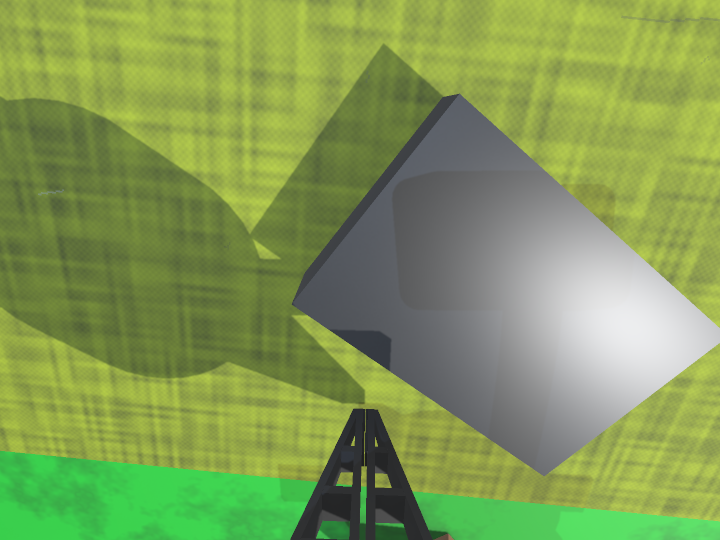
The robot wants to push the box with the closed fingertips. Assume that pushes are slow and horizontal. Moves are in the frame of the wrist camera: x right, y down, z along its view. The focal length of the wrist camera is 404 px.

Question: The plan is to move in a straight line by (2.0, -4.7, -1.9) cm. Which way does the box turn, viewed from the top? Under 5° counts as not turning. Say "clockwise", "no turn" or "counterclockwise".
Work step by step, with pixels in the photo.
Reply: The push goes from (365, 415) to (423, 299).
In the photo, it goes mostly up.
The center of mass is at (497, 301). Projected to the push's height, it's at (492, 293).
The push's line passes left of the center of mass.
Pushing up, left of the center of mass, turns it clockwise.
Answer: clockwise

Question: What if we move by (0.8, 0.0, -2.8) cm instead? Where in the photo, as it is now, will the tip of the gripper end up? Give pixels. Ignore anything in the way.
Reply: (391, 447)

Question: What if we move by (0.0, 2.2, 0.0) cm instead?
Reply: (365, 471)
